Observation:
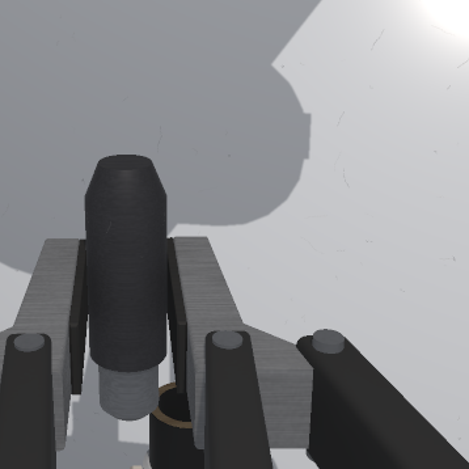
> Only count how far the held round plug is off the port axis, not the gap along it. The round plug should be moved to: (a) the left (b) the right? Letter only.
b
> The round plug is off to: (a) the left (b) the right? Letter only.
a
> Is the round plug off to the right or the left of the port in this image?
The left
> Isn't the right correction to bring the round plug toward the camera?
No
